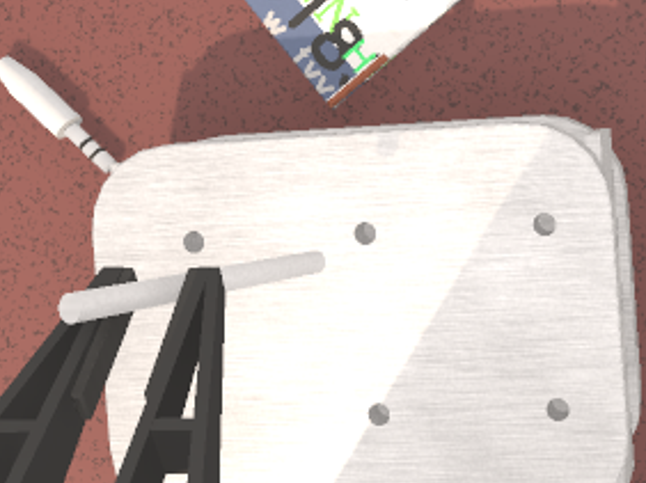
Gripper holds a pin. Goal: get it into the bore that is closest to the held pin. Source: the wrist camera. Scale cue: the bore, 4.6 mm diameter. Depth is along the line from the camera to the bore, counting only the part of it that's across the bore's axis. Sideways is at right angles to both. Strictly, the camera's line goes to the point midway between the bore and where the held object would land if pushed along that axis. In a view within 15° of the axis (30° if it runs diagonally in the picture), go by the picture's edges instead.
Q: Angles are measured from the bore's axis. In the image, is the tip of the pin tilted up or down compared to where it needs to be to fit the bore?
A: down
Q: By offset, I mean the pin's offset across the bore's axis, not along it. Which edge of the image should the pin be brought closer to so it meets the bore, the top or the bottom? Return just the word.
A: top
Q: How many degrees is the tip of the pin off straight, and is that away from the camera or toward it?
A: 12°, toward the camera
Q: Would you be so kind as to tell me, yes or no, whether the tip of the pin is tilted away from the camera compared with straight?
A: No
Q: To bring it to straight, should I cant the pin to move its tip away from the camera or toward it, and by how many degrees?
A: Tip away from the camera, 12°
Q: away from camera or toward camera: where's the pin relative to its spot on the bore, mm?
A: away from camera, 2.0 mm
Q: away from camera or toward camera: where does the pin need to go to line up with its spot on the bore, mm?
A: toward camera, 2.0 mm
